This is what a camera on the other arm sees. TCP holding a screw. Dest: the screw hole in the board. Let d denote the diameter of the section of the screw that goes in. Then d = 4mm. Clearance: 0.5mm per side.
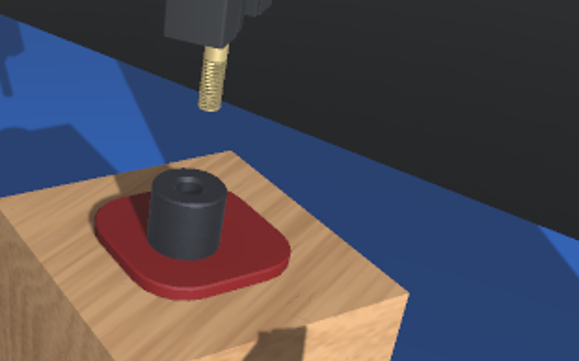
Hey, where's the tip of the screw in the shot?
[208, 106]

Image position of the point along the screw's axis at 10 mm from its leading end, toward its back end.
[216, 52]

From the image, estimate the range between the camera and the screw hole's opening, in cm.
17.2 cm

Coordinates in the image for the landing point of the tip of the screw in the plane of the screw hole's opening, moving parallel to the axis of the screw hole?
[198, 187]

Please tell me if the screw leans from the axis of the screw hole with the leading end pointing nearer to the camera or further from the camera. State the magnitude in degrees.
0°

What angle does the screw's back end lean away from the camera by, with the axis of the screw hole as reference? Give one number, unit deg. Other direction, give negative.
0
